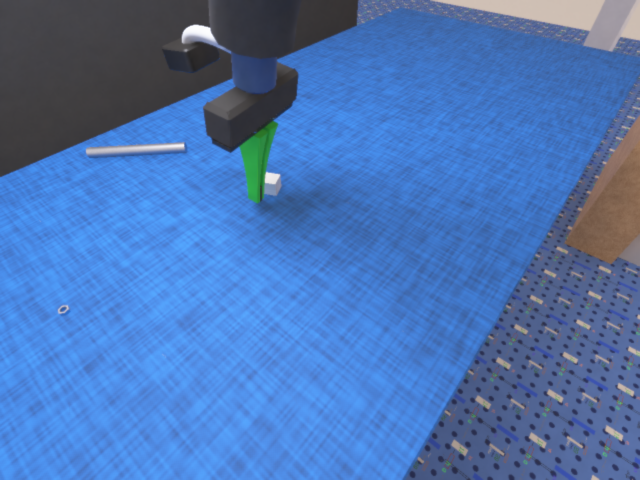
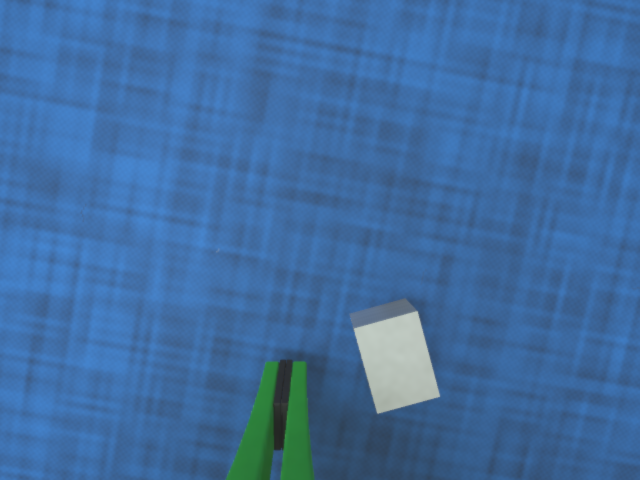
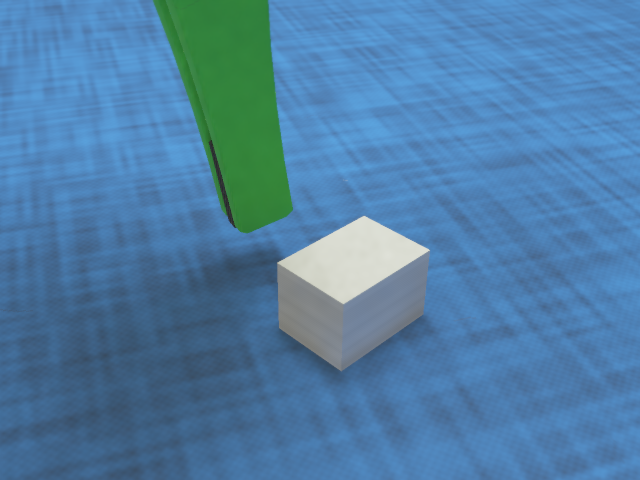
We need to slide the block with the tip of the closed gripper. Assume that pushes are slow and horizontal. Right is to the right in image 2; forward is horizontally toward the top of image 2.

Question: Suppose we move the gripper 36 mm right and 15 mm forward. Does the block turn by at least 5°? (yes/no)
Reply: yes

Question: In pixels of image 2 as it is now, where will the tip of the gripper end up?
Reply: (386, 338)

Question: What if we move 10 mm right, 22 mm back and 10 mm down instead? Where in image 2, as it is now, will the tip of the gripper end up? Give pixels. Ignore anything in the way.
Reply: (315, 423)
